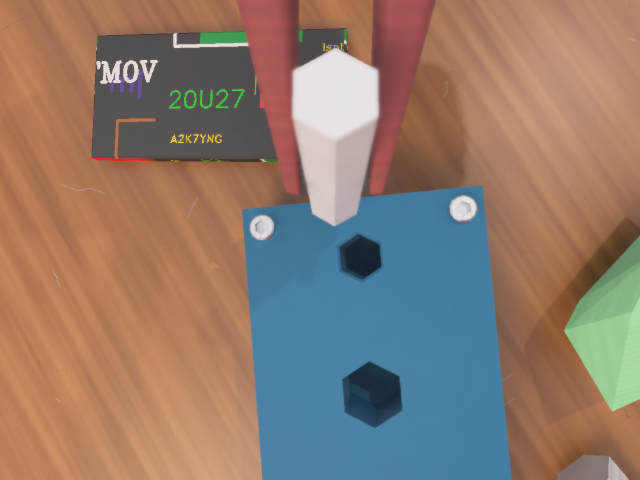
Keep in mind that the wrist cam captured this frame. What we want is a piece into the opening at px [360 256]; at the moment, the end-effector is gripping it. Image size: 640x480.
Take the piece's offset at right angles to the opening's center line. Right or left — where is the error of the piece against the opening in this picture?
Left

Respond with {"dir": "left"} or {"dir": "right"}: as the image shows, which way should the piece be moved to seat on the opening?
{"dir": "right"}

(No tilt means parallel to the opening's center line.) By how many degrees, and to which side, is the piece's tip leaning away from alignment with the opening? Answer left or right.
6 degrees, left

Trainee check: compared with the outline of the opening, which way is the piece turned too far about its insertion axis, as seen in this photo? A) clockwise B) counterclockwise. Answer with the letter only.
A

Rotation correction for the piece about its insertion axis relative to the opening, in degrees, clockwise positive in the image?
-5

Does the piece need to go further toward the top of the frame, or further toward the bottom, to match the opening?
Further toward the bottom

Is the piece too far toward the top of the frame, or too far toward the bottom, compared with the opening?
Too far toward the top

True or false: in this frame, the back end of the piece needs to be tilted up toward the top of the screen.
False

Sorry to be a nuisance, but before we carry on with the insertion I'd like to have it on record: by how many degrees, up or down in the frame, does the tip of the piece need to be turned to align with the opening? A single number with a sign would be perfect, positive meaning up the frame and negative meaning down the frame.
+7°

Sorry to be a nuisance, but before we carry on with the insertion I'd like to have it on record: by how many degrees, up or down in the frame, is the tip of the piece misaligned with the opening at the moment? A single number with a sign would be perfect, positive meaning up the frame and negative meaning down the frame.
-7°
